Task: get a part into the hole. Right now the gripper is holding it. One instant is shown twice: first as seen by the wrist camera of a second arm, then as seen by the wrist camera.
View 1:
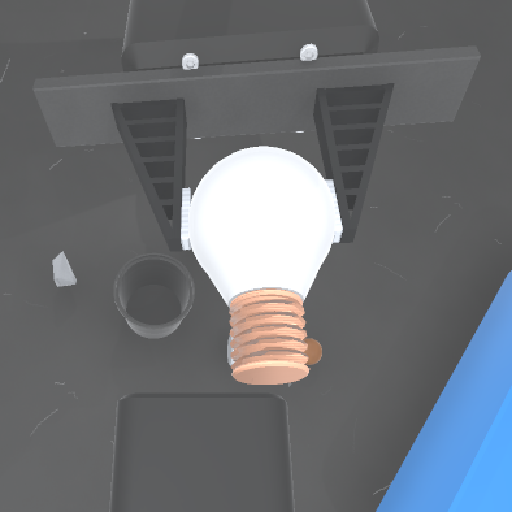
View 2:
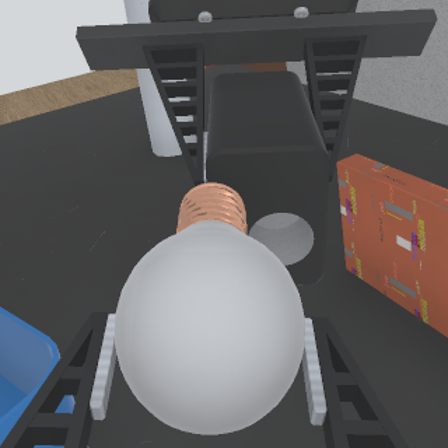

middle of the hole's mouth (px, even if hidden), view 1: [187, 422]
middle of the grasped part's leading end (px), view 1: [270, 376]
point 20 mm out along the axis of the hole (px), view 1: [188, 344]
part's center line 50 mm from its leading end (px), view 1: [257, 182]
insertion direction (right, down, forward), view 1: [0.00, 0.92, -0.38]
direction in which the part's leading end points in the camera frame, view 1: [0.01, 0.93, -0.36]
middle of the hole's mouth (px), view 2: [280, 240]
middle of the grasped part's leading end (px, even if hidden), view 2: [212, 209]
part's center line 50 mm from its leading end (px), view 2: [208, 379]
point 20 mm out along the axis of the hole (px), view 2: [288, 292]
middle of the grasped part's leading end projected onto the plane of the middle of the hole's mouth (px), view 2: [213, 194]
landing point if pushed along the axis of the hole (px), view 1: [272, 407]

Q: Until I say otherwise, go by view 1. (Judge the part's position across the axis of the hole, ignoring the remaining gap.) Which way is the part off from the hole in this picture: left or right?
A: right

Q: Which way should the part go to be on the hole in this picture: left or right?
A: left

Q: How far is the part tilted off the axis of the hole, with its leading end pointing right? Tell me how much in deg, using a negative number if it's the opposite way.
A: 1

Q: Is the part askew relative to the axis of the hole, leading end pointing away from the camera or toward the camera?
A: away

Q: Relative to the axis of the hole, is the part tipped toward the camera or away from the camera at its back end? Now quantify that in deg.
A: toward, 2°

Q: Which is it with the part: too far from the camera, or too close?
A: Too close to the camera, 14.8 mm.

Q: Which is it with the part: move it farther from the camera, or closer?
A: Move it farther from the camera, 14.8 mm.

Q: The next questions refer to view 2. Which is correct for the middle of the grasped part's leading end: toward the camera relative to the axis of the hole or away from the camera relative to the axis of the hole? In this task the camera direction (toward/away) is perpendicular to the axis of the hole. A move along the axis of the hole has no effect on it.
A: toward

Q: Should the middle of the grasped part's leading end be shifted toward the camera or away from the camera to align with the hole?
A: away
